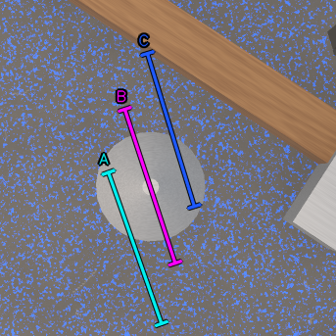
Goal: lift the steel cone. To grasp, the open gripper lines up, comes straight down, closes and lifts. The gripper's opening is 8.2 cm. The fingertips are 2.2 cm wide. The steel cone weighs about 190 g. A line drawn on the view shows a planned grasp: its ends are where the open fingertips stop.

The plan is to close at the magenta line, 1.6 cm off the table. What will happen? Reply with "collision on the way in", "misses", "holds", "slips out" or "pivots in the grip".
slips out
